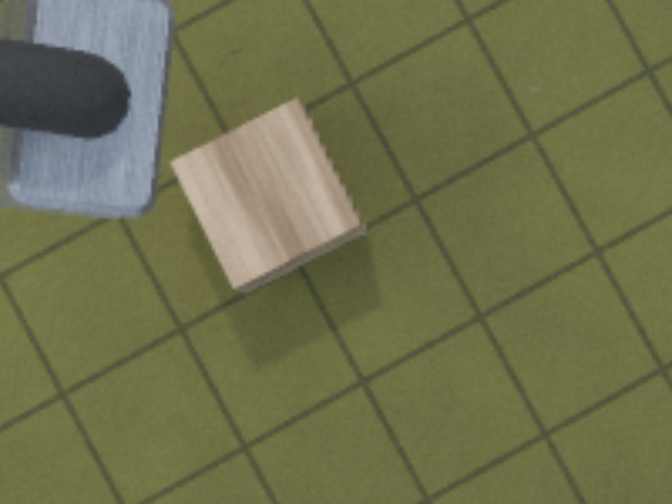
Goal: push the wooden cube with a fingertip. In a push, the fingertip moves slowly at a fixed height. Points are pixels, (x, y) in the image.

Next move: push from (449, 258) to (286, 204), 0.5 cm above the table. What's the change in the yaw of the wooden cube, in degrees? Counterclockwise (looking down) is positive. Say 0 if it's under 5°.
0
